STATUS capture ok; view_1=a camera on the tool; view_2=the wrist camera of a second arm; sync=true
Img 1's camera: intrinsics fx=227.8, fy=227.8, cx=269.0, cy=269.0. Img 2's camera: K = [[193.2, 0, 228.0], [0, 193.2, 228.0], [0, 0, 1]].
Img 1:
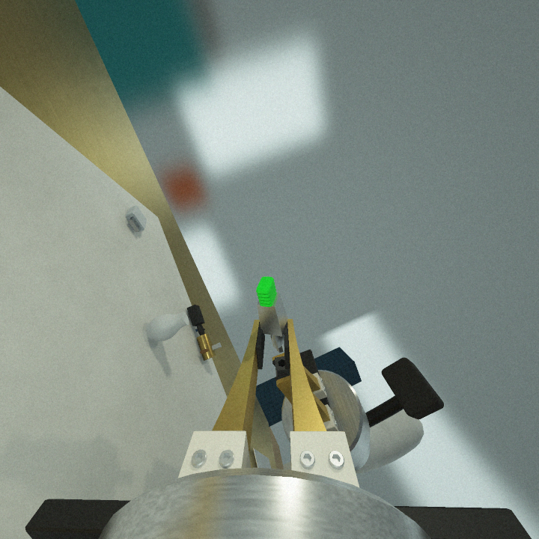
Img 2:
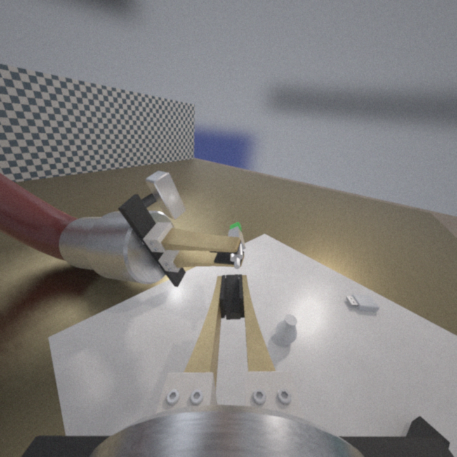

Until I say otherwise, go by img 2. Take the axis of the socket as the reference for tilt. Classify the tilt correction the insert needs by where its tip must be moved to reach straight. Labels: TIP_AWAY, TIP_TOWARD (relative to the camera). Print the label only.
TIP_AWAY

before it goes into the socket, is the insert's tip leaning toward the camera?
yes

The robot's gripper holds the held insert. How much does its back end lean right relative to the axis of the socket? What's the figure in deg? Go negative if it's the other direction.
0
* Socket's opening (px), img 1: (282, 363)
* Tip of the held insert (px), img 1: (280, 349)
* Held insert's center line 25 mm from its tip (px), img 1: (275, 326)
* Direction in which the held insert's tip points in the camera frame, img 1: [0.16, 0.76, 0.62]
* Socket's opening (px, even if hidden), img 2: (232, 278)
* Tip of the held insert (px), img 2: (237, 267)
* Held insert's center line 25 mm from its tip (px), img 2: (236, 247)
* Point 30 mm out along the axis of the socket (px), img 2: (231, 249)
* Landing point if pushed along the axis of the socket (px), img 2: (237, 277)
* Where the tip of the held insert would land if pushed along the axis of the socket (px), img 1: (281, 357)
